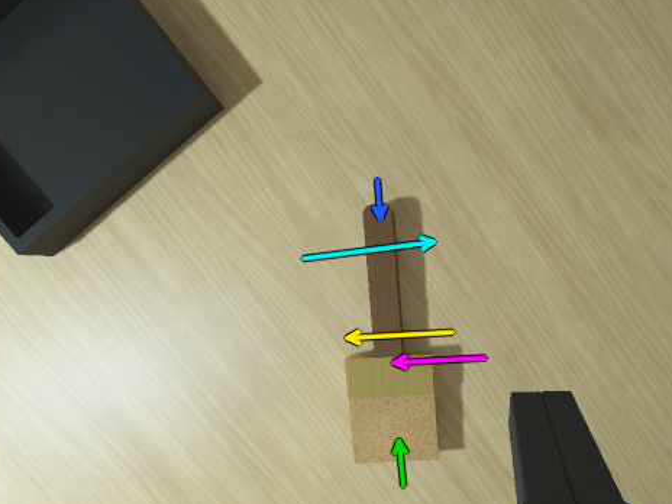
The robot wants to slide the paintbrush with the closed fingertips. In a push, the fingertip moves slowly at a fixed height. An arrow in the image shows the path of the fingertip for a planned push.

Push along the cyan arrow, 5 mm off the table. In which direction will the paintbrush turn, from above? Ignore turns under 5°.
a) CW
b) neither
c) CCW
a
